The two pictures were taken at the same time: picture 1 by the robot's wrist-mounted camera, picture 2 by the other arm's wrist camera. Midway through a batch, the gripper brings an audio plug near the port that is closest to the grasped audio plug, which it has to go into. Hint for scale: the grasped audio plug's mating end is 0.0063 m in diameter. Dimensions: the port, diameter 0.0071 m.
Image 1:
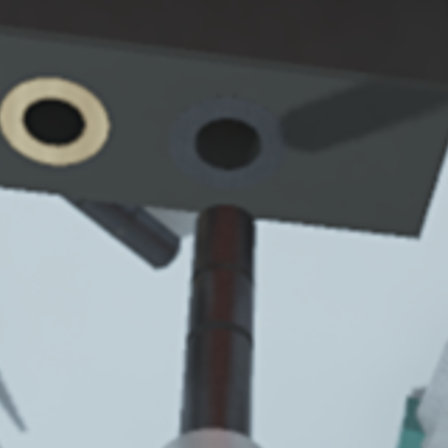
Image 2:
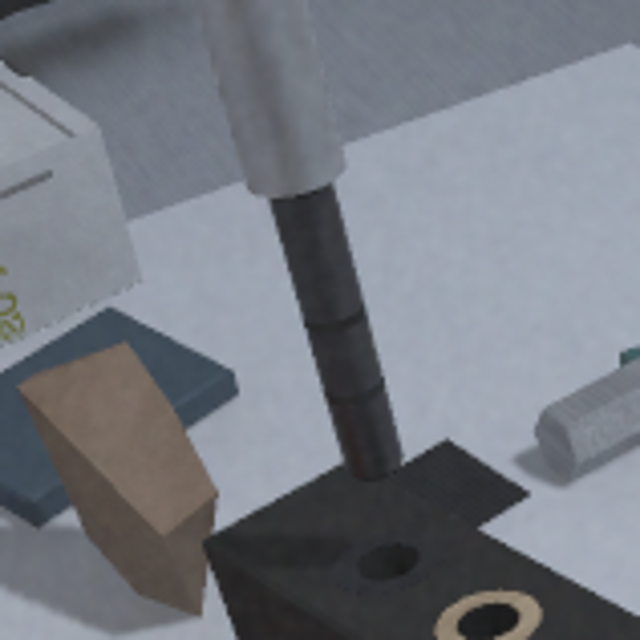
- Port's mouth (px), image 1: [228, 144]
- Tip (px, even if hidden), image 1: [225, 221]
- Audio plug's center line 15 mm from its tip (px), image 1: [220, 332]
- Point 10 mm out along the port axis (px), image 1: [224, 207]
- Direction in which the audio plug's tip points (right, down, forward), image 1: [0.02, -0.66, 0.75]
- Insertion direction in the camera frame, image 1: [0.02, -0.66, 0.75]
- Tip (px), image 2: [376, 470]
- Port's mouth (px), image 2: [388, 562]
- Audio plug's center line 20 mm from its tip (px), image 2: [325, 282]
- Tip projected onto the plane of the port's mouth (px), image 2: [399, 554]
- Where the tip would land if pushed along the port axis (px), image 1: [228, 157]
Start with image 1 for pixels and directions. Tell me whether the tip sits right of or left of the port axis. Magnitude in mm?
0.2 mm right
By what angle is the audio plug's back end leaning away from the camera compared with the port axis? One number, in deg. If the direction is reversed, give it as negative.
0
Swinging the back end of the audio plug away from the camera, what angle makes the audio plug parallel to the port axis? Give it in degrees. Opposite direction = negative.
0
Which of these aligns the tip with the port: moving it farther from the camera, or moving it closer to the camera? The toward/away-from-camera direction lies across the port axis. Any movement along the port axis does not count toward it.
Closer
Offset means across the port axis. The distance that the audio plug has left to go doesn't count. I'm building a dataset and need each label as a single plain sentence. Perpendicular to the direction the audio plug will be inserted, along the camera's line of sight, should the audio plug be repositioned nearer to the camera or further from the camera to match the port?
It should be repositioned nearer to the camera.
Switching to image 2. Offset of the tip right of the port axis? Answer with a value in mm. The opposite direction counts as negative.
1.4
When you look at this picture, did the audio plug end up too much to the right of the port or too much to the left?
right
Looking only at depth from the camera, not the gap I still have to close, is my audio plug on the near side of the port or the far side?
It's on the far side.
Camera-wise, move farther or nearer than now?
Nearer
